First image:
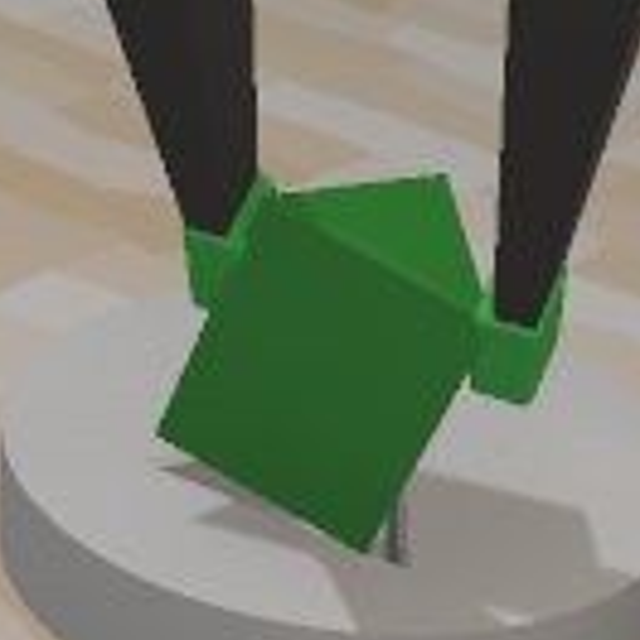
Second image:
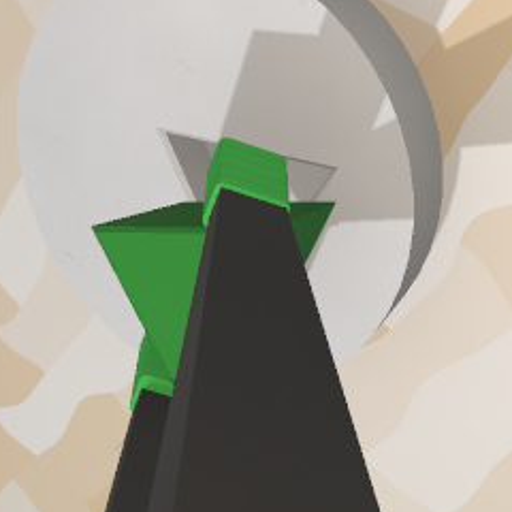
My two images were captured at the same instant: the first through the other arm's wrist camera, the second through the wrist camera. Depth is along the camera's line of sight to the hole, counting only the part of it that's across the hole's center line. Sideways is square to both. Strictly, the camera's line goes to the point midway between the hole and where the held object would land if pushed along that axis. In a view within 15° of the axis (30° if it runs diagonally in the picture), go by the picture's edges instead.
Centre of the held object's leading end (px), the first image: (282, 465)
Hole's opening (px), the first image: (316, 477)
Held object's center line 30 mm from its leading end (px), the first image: (378, 275)
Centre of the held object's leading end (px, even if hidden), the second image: (261, 248)
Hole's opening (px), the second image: (240, 202)
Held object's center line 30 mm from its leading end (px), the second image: (197, 278)
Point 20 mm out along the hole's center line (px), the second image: (183, 242)
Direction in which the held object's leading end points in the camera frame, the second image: [0.36, 0.08, 0.93]
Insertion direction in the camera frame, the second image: [0.50, -0.18, 0.84]
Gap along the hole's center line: 5.9 mm
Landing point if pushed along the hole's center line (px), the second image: (276, 236)
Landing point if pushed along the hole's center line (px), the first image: (277, 506)
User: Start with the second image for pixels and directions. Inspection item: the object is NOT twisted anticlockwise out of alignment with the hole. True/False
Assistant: False
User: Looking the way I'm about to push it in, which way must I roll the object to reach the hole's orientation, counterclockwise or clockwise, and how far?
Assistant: Clockwise, 11°.
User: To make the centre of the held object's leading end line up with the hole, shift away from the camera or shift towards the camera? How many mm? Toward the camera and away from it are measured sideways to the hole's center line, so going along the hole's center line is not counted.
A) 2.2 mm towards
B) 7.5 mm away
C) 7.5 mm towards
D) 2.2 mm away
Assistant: D
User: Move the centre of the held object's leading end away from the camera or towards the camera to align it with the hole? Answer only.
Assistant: Away
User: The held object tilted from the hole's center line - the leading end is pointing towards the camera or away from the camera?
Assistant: Away
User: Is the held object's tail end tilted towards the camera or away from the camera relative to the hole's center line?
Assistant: Towards
